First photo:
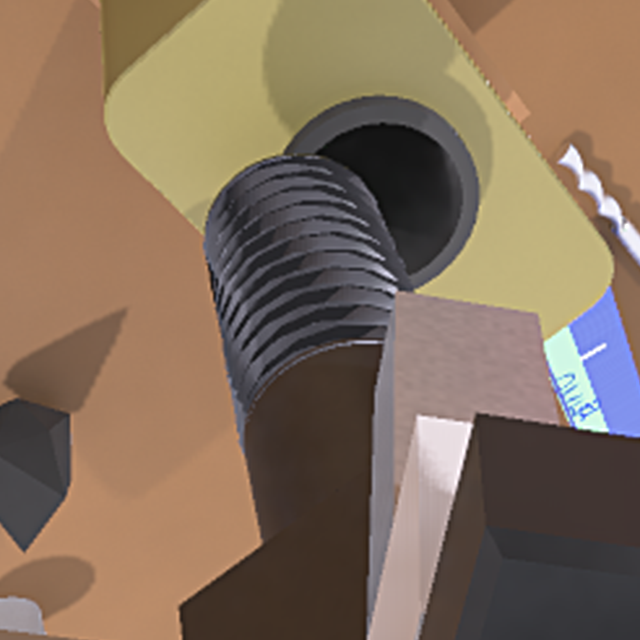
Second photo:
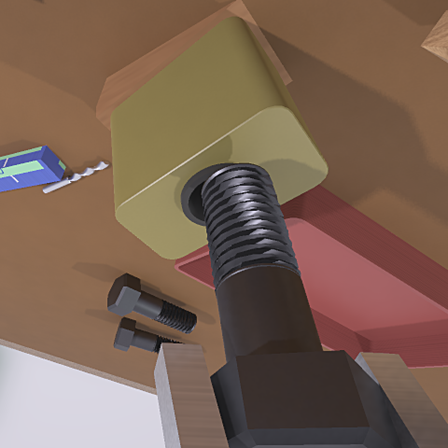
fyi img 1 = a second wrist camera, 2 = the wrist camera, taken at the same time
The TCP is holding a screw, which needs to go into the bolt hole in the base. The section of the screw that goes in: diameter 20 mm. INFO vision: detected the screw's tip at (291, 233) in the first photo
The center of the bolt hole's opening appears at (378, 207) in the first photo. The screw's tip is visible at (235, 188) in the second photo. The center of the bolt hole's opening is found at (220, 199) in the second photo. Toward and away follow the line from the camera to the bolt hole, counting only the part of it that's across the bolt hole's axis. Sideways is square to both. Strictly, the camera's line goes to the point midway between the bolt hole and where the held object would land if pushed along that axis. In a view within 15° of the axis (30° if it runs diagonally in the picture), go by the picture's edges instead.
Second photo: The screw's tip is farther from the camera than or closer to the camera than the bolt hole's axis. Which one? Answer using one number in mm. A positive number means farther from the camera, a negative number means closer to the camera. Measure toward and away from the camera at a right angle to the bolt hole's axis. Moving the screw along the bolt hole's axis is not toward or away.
-10.0

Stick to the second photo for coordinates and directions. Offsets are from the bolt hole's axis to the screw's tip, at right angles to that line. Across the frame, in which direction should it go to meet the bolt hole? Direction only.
left
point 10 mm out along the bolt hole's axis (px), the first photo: (395, 245)
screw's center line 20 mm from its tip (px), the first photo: (322, 332)
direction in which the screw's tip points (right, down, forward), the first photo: [-0.21, -0.63, 0.75]
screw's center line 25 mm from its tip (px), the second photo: (250, 254)
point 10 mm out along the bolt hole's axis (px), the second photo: (226, 221)
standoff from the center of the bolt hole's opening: 7.6 mm
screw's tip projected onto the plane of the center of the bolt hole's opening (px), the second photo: (230, 171)
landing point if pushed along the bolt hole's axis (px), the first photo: (283, 203)

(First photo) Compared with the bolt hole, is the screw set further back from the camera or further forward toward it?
Further forward

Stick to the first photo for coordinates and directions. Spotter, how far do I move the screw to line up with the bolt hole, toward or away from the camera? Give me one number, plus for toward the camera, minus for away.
-4.6 mm

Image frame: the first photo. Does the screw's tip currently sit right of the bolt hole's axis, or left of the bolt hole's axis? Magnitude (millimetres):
10.1 mm left

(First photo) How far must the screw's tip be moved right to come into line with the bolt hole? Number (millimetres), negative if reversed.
10.1
